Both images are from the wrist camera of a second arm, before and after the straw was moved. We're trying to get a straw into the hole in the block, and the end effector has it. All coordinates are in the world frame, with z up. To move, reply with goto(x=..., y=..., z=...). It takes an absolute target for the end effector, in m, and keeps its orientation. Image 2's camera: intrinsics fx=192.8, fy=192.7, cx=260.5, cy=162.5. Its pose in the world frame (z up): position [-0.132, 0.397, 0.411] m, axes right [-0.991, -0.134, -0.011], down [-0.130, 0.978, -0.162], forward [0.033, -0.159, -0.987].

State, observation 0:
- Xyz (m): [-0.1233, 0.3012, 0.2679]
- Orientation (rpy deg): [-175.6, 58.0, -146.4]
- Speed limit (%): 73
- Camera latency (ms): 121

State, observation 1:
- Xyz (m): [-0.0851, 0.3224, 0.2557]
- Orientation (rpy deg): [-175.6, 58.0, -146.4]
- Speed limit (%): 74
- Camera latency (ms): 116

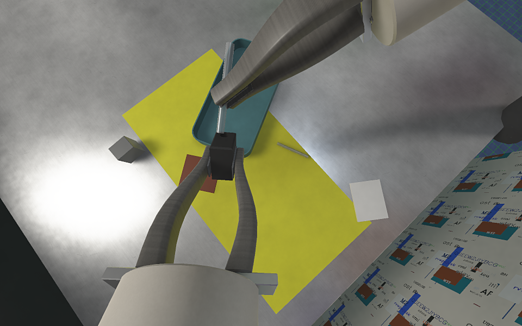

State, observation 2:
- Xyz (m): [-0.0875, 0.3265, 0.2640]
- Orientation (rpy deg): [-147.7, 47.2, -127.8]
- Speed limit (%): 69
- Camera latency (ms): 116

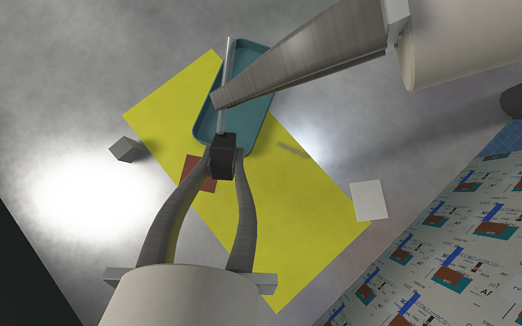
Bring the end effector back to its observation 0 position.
goto(x=-0.1233, y=0.3012, z=0.2679)

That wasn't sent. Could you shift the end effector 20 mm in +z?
goto(x=-0.0875, y=0.3265, z=0.2840)
